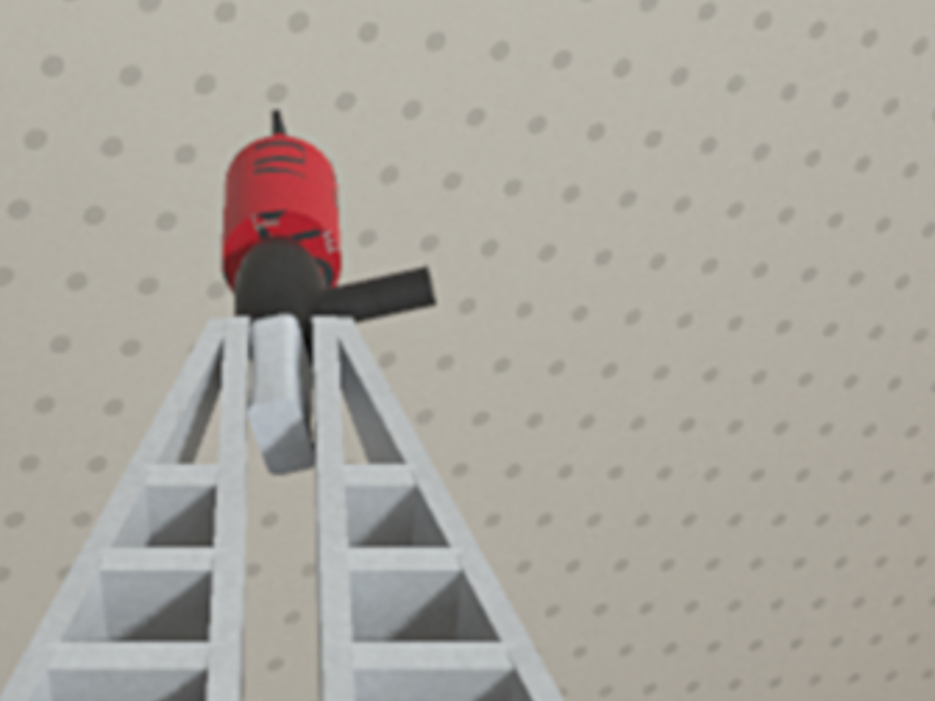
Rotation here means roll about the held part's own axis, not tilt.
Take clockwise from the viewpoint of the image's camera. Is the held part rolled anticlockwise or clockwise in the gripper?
Anticlockwise

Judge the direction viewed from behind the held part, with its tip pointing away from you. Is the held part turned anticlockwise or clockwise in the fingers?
Anticlockwise

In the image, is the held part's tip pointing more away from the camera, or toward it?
Away
